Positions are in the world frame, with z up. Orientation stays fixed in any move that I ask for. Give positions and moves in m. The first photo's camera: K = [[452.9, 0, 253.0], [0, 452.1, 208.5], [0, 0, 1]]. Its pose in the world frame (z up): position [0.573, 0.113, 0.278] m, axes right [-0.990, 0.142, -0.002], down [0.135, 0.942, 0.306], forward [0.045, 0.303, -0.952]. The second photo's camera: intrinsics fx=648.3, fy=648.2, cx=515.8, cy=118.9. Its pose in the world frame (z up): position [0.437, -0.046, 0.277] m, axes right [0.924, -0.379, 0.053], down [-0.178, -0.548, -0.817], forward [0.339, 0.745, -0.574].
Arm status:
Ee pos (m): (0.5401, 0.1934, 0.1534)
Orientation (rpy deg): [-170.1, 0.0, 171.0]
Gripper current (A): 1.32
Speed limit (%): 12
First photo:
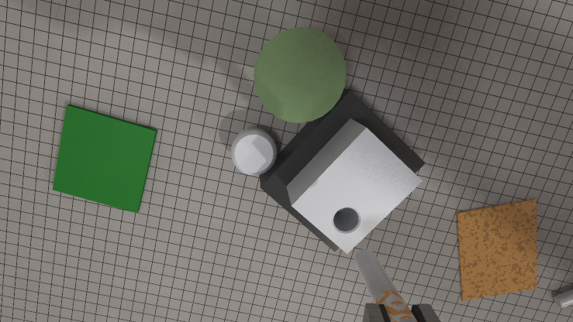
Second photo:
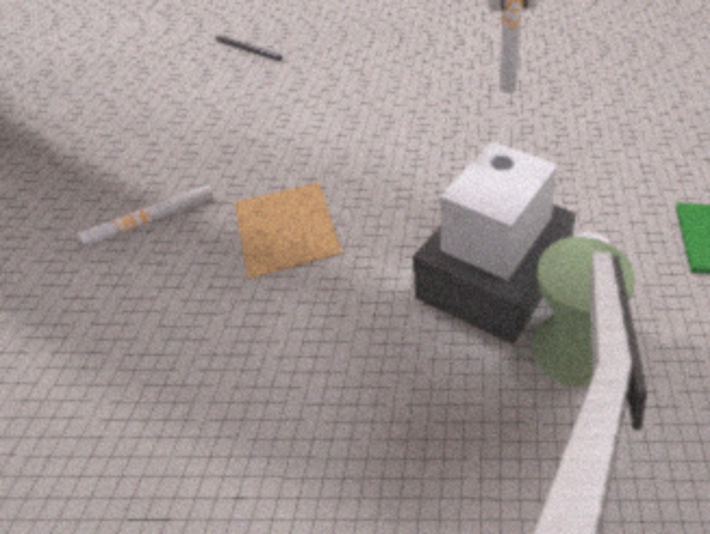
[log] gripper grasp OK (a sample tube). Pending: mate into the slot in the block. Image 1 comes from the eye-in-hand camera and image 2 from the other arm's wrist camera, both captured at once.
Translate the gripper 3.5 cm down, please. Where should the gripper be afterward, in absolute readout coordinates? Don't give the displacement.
(0.5401, 0.1934, 0.1184)

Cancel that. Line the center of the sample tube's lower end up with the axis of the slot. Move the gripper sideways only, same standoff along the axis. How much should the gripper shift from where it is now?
(-0.0012, -0.0011, 0.0000)
